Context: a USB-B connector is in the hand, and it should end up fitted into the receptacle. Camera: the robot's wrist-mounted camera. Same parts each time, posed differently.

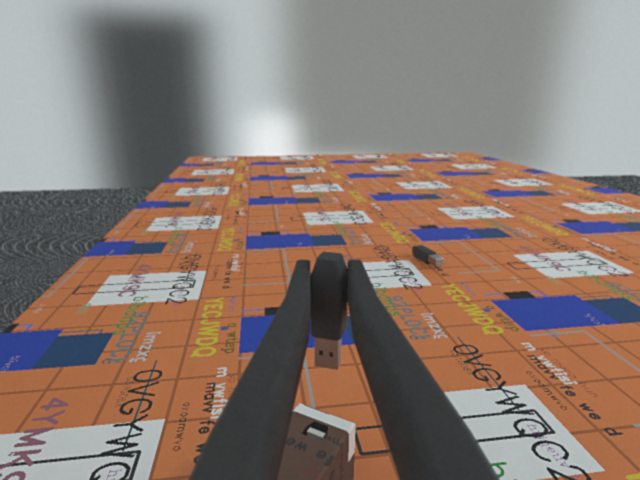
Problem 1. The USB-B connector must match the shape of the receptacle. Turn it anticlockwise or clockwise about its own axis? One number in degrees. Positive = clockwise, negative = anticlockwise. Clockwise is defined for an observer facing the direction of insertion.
11.3
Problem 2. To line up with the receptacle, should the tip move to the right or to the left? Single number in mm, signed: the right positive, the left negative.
-4.4
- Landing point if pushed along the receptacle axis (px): (328, 431)
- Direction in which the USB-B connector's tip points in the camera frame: [0.00, 0.95, 0.31]

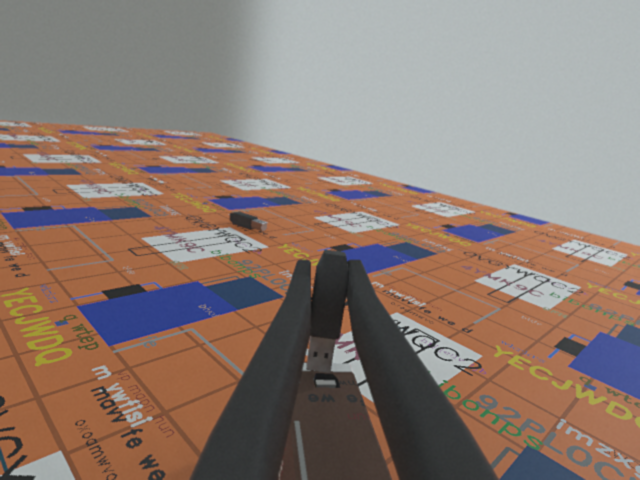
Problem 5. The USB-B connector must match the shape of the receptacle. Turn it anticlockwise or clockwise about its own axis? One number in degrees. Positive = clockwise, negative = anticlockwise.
-8.1
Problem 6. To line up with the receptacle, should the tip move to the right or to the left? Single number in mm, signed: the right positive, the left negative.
3.3
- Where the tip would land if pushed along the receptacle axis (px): (316, 375)
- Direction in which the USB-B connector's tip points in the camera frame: [-0.14, 0.98, 0.15]

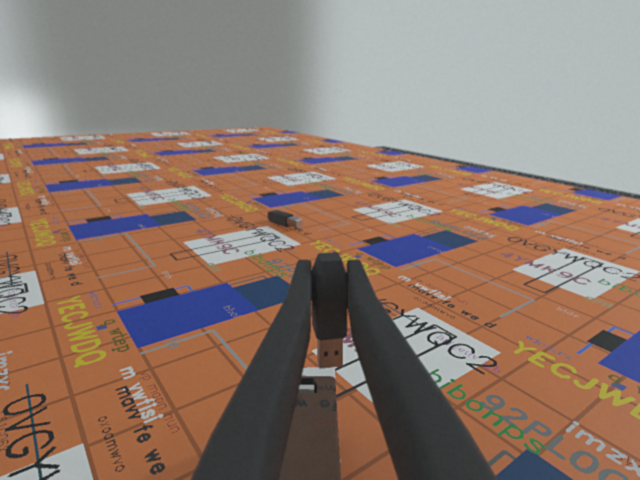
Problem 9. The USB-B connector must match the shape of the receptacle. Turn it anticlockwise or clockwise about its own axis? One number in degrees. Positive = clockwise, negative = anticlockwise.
9.6
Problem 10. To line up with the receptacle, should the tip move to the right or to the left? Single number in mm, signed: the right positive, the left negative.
-8.1
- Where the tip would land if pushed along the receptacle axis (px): (328, 383)
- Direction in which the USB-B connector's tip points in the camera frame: [0.00, 0.95, 0.33]

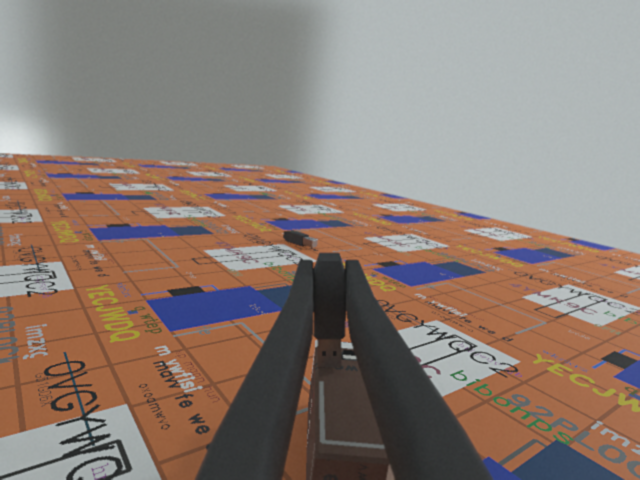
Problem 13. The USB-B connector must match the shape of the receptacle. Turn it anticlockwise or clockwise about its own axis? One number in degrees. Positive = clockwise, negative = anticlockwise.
0.0
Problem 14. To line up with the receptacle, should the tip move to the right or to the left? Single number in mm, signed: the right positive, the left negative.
7.8
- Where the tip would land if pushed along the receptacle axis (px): (328, 365)
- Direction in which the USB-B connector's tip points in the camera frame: [0.00, 0.95, 0.33]

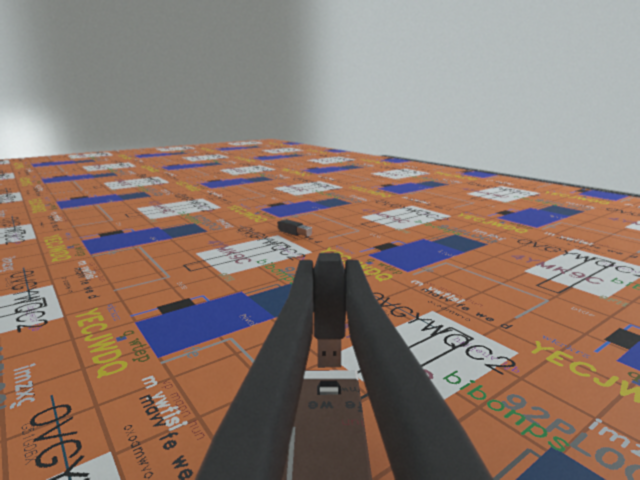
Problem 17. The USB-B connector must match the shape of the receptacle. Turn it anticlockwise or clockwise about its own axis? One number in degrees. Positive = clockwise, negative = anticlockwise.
0.0
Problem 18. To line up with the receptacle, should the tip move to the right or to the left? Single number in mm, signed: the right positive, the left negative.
0.0
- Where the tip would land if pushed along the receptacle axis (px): (328, 387)
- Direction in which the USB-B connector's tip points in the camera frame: [0.00, 0.95, 0.33]

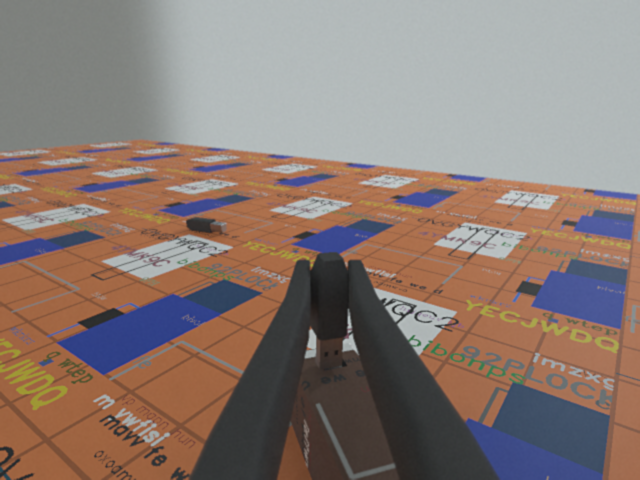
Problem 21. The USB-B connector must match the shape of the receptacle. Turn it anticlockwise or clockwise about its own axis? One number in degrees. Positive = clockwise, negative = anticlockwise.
0.1
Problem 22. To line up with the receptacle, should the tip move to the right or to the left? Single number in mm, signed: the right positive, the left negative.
1.8
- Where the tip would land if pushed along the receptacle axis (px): (327, 367)
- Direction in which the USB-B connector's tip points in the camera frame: [-0.02, 0.95, 0.32]

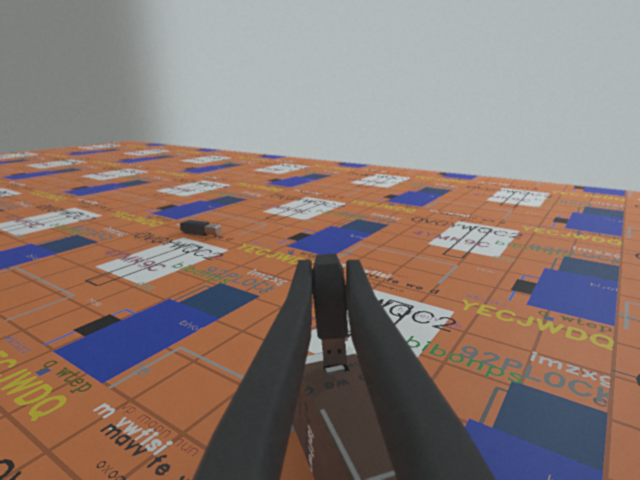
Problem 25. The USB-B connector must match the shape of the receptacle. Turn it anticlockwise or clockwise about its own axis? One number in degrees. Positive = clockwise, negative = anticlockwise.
-19.2
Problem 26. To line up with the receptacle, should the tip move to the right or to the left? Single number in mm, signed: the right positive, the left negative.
0.0
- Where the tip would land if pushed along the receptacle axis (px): (335, 366)
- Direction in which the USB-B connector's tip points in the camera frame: [0.08, 0.91, 0.40]

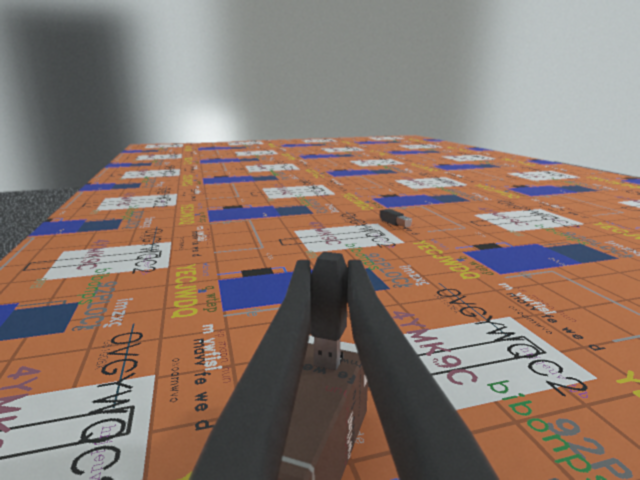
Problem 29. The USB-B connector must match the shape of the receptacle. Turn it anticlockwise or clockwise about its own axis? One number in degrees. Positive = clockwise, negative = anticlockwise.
1.9
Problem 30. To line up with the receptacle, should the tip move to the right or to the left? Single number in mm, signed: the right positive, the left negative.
1.3
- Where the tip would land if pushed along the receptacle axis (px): (328, 363)
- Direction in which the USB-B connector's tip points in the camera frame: [-0.01, 0.95, 0.31]
